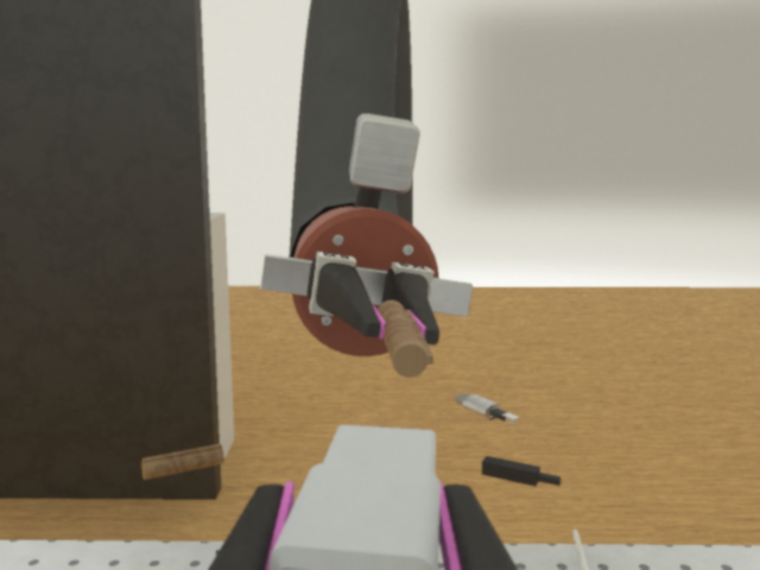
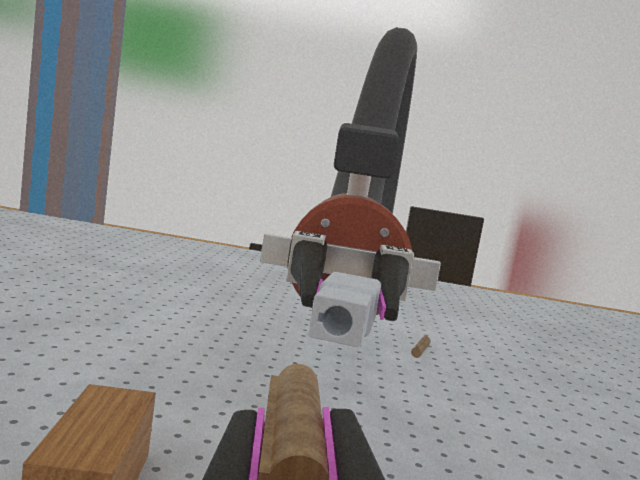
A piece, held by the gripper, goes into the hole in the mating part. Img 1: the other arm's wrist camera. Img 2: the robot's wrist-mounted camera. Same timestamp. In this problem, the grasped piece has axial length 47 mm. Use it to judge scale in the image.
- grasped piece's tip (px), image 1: (410, 361)
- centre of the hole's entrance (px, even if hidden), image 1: (386, 464)
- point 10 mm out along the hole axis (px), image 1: (391, 442)
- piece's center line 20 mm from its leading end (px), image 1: (400, 338)
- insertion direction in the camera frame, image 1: [-0.14, 0.20, -0.97]
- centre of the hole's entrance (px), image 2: (337, 321)
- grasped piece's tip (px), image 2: (297, 383)
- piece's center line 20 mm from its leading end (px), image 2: (297, 417)
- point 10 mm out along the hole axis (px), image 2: (332, 328)
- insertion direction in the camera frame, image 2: [0.20, -0.09, 0.97]
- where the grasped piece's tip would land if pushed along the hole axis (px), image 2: (337, 321)
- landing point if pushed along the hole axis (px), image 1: (385, 464)
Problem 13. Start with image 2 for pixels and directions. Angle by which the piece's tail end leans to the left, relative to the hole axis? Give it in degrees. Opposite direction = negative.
-13
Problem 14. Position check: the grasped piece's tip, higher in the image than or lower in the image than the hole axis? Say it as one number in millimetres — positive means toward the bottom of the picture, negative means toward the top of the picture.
0
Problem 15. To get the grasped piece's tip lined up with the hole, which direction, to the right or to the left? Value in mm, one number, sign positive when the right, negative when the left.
0
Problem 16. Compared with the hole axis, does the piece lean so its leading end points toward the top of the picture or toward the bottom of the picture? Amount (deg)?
0 degrees
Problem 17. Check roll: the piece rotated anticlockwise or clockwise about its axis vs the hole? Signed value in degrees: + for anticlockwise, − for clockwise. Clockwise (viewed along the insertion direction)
0
